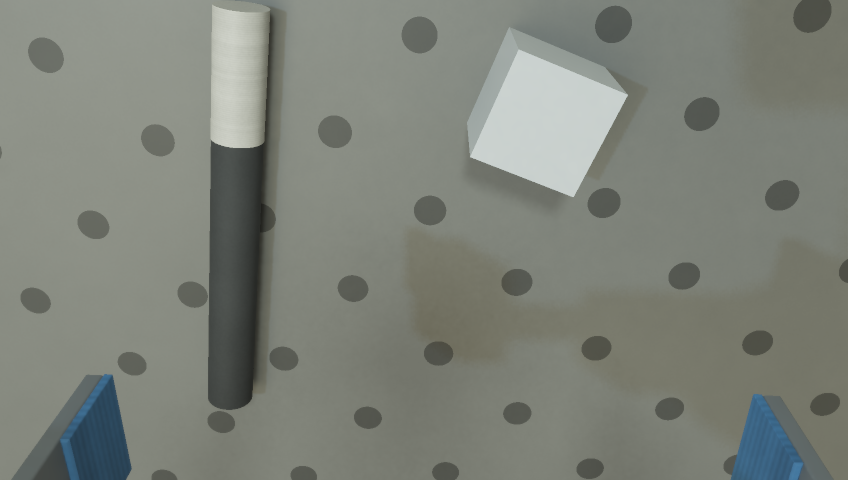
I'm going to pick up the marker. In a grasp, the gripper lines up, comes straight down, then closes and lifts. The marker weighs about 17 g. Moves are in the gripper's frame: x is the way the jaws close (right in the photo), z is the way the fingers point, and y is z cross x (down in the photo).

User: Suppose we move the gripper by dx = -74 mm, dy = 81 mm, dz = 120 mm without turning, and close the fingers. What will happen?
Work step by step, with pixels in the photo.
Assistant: Open fingertips: (84, 373) and (373, 382)
Their height above the table: 6 mm
Way in: clear.
The fingers overlap it by 10 mm from their tips.
Width at the pads: 17 mm
Once gripped, the pads press on it head-on.
Weight: about 17 g
Center of mass: (235, 224), 64 mm horizontally from the middle of where it's gripped
The pads can hold that.
Answer: It's held firmly, and lifts cleanly.
